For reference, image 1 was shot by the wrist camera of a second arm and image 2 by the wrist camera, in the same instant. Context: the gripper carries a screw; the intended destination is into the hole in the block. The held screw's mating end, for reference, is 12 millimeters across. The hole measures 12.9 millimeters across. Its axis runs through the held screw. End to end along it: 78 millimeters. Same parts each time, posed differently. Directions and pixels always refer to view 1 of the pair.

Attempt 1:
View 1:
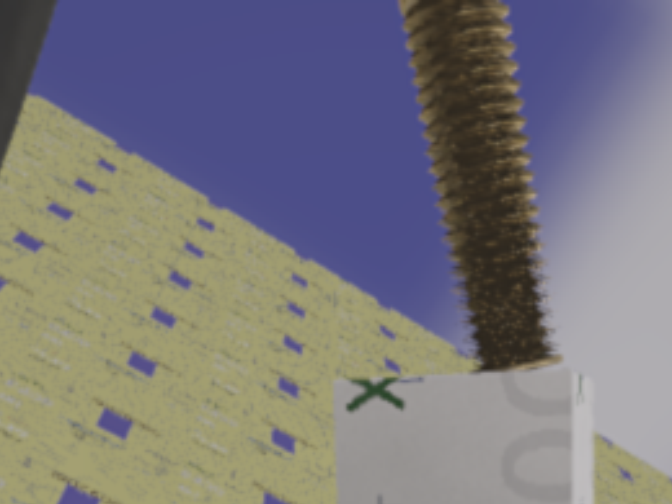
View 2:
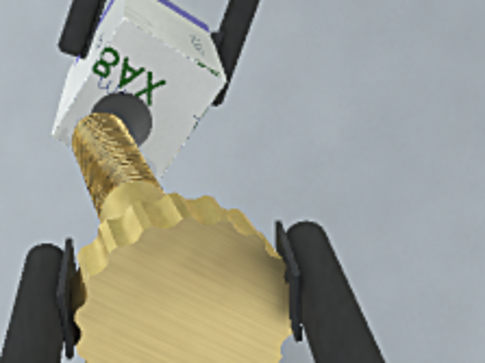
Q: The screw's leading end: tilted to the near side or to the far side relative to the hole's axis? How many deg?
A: 5 degrees to the far side

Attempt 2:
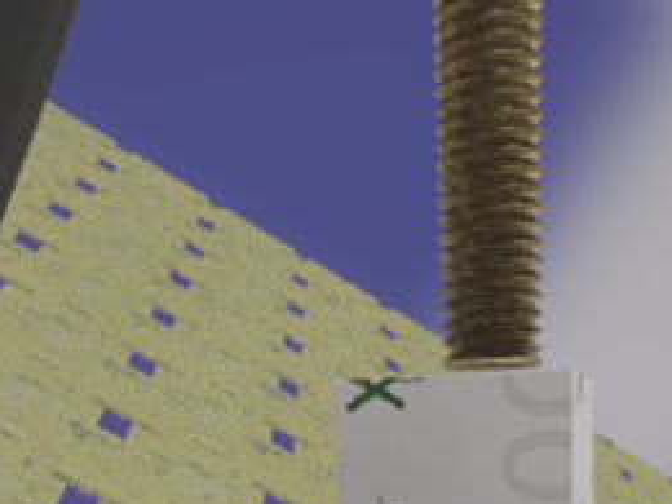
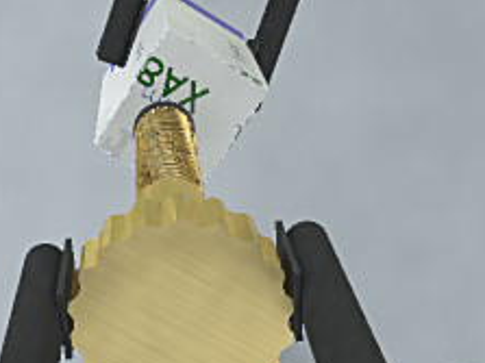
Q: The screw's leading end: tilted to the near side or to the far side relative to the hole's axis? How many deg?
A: 0 degrees
